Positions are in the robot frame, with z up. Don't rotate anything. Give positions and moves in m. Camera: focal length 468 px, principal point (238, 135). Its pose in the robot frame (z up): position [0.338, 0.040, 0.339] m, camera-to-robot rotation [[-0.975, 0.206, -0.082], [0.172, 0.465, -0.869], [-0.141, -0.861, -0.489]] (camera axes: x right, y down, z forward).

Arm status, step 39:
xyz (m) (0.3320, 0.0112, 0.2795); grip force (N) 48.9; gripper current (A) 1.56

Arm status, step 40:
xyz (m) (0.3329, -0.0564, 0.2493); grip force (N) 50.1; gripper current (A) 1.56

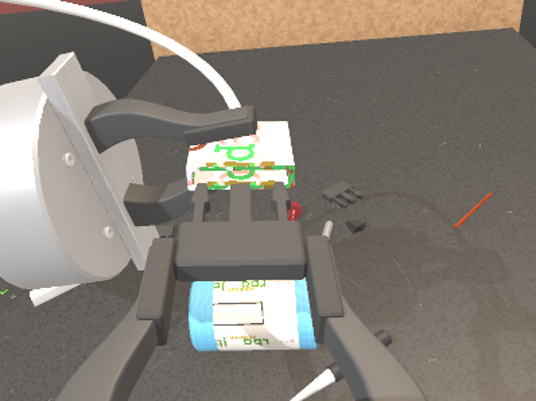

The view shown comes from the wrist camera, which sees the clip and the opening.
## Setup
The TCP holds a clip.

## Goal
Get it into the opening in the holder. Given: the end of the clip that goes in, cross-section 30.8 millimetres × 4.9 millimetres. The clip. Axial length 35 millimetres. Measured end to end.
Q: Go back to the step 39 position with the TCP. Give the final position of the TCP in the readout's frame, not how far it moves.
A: (0.3320, 0.0112, 0.2795)

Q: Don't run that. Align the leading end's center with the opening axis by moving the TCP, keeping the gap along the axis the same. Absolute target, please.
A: (0.3329, -0.0564, 0.2493)

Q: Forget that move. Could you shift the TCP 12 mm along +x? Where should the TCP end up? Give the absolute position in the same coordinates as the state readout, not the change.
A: (0.3449, -0.0564, 0.2493)
